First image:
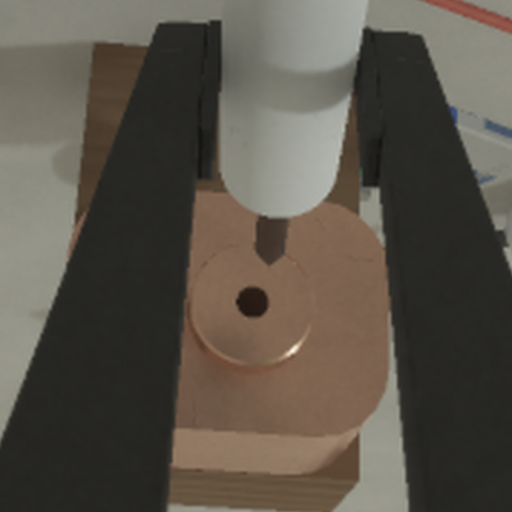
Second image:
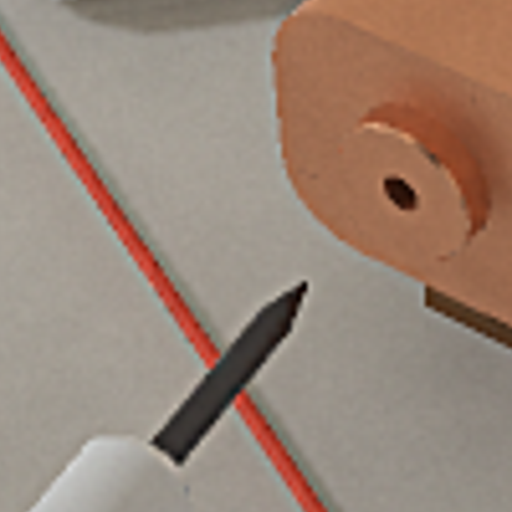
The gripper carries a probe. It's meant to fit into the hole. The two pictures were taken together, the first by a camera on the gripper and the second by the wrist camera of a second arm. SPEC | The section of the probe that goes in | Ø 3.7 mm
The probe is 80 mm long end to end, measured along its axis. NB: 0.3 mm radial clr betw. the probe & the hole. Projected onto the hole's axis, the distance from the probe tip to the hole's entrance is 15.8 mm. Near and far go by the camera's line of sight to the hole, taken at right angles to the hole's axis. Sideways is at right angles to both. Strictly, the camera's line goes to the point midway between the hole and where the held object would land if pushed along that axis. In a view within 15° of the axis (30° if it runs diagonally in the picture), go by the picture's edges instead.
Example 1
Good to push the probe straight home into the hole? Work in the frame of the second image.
No. Tilt the probe's rear end 5 degrees toward the top of the picture, pivoting on its tip. Then push it straight in.
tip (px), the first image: (268, 263)
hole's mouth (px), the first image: (252, 302)
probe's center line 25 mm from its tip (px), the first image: (276, 179)
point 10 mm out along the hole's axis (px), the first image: (261, 277)
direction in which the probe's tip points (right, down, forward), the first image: [-0.03, 0.54, 0.84]
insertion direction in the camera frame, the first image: [-0.12, 0.50, 0.86]
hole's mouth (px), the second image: (400, 194)
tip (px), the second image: (305, 283)
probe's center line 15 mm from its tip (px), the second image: (223, 383)
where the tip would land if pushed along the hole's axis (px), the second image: (399, 192)
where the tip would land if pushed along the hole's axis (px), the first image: (253, 303)
